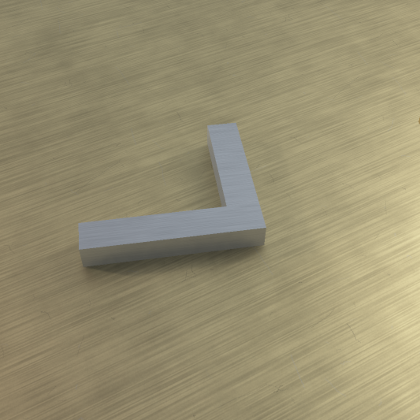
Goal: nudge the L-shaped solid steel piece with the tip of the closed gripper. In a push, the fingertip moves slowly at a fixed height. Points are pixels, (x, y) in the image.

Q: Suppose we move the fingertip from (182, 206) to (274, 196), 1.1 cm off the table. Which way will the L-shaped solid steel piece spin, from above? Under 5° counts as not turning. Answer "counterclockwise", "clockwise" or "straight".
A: straight
